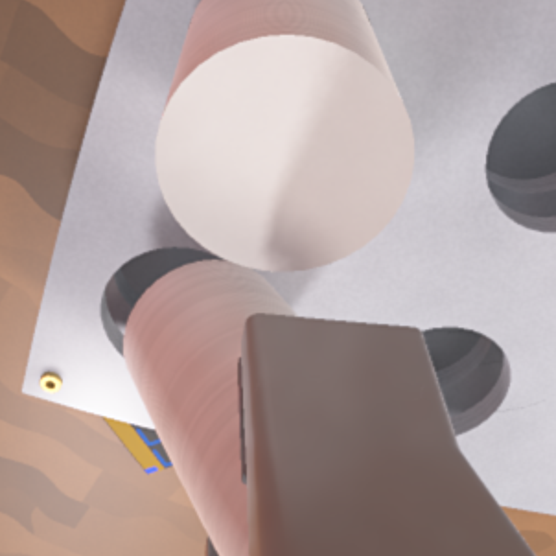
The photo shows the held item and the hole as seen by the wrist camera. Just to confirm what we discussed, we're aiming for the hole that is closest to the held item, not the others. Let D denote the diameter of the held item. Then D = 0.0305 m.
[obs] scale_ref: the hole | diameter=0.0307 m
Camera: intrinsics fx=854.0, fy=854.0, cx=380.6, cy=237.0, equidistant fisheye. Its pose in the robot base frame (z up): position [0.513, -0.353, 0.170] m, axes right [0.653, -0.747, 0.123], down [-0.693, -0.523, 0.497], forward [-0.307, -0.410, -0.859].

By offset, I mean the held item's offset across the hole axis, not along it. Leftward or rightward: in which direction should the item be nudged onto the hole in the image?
Leftward
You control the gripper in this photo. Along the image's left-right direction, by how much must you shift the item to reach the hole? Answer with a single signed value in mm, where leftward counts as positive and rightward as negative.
+5.1 mm
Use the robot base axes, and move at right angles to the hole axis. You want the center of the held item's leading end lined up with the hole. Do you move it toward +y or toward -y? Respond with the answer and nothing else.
+y
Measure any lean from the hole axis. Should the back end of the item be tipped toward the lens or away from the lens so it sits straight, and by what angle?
Away from the lens, 10°
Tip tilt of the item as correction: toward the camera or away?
As correction, the tip should be tilted 10° toward the camera.
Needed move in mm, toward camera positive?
-2.3 mm
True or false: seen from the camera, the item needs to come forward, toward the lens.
False
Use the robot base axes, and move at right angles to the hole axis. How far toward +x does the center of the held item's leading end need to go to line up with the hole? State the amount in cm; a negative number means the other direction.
-0.45
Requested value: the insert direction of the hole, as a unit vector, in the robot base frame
[0.00, 0.00, -1.00]
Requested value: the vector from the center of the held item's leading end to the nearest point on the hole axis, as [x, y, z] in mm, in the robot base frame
[-4.5, 3.4, 0.0]
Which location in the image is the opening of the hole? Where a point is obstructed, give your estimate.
(179, 317)
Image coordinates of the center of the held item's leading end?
(205, 338)
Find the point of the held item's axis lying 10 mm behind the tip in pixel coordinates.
(223, 365)
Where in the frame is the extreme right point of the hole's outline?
(259, 325)
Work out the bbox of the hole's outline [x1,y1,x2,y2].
[100, 247, 260, 379]
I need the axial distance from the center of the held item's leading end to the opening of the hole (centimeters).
0.89 cm
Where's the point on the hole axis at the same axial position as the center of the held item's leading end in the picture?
(176, 345)
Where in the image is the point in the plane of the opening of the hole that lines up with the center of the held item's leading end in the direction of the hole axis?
(207, 310)
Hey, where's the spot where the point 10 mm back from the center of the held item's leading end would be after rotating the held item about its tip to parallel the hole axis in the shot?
(202, 373)
